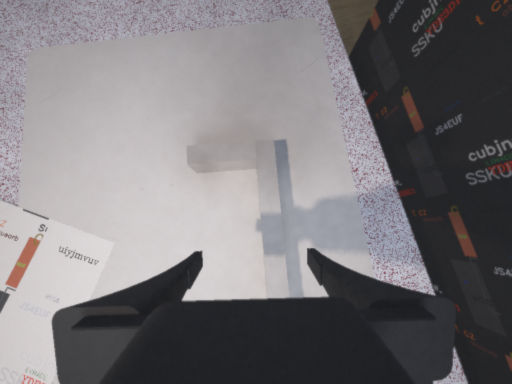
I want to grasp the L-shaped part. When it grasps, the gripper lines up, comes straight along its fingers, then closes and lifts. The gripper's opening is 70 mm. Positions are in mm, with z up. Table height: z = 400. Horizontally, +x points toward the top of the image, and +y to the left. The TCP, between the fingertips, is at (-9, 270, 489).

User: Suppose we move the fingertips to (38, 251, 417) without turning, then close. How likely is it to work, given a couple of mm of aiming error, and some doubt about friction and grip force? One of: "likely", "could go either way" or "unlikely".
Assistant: likely

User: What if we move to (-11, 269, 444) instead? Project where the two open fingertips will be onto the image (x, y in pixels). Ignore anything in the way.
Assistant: (217, 254) and (296, 252)

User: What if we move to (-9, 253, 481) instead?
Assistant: (229, 257) and (328, 254)

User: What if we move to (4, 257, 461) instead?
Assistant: (228, 237) and (314, 234)

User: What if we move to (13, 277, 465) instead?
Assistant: (203, 225) and (290, 223)

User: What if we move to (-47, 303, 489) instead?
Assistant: (149, 321) and (258, 317)

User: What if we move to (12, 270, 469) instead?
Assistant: (210, 227) and (299, 225)

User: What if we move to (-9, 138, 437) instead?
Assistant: (361, 251) and (437, 249)
